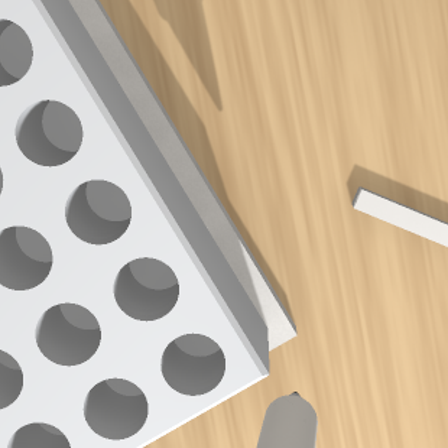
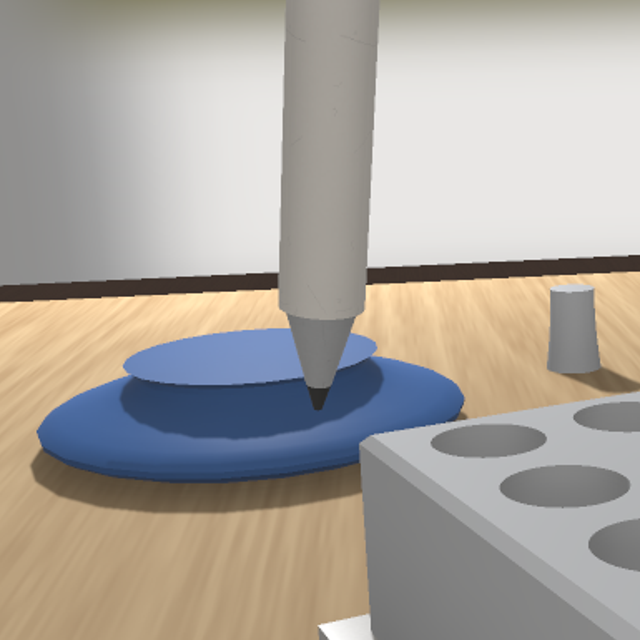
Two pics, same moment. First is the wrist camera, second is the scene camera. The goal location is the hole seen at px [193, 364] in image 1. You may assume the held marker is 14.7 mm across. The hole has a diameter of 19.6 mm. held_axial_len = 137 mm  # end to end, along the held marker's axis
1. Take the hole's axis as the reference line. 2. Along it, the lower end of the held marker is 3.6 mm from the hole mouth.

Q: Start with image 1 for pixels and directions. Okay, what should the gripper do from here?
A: Swing the held marker's rear end 7° right and 5° away from the camera, pivoting on its leading end. Shift the held marker 31 mm left and 7 mm toward the camera. Then slide it straight in.
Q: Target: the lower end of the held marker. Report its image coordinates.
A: x=295, y=394
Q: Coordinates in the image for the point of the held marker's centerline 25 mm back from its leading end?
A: x=289, y=432
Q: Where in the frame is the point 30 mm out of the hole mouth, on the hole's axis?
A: x=183, y=416
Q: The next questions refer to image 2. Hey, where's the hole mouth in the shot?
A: x=488, y=440
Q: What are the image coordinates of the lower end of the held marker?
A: x=317, y=408
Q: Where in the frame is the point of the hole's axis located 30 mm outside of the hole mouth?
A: x=481, y=263
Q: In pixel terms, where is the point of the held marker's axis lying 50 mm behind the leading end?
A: x=328, y=122
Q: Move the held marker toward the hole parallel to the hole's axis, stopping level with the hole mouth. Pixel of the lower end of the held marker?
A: x=319, y=428
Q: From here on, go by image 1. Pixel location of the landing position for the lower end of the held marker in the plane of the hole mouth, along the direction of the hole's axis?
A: x=295, y=388
